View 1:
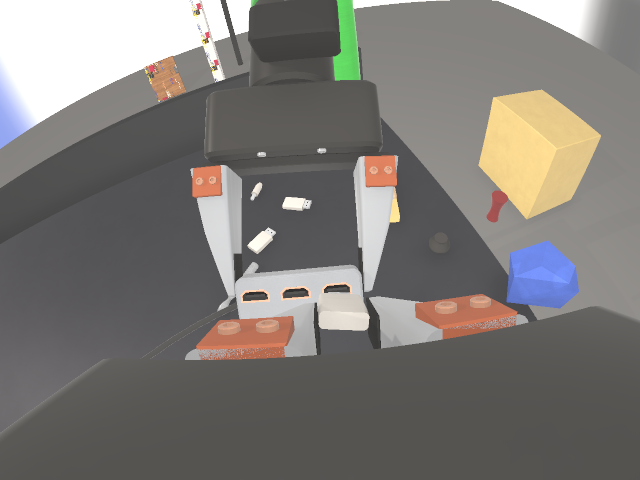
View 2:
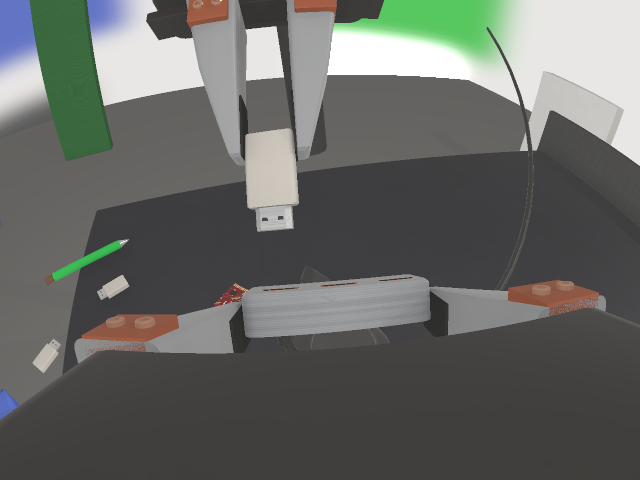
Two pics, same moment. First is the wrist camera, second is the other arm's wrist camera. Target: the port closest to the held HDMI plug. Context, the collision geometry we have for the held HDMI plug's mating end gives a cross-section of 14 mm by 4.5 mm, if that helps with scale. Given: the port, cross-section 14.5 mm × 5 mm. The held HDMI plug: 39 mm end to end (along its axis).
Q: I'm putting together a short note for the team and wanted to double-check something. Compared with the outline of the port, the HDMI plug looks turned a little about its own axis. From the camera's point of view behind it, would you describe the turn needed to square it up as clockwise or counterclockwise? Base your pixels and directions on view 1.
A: Counterclockwise
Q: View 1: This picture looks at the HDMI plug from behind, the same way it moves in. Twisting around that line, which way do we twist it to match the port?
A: Counterclockwise.
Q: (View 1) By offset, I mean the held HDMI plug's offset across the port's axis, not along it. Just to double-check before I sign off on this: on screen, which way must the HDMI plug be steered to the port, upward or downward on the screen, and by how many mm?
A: Downward, 1.5 mm
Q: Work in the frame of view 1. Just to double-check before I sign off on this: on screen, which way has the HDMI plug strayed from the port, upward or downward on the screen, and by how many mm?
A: Upward, 1.5 mm
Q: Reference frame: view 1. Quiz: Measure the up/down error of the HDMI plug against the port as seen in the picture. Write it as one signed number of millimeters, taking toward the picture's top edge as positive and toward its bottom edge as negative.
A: +1.5 mm
